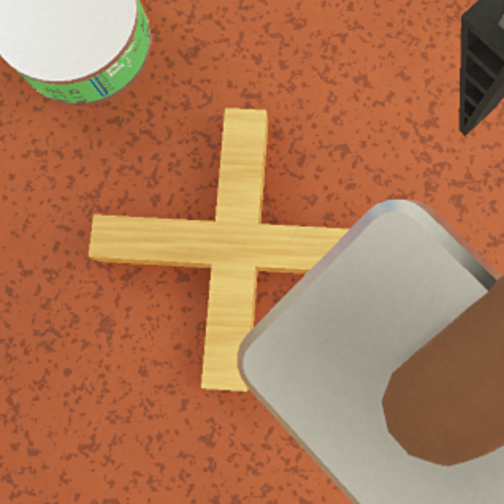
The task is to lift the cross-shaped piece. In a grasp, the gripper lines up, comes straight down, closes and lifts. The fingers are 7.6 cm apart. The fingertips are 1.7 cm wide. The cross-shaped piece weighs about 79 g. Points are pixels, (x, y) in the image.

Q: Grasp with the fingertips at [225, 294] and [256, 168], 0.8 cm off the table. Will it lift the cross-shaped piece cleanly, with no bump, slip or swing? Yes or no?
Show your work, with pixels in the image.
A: Way in: a finger hits the cross-shaped piece at [241, 153].
Answer: No
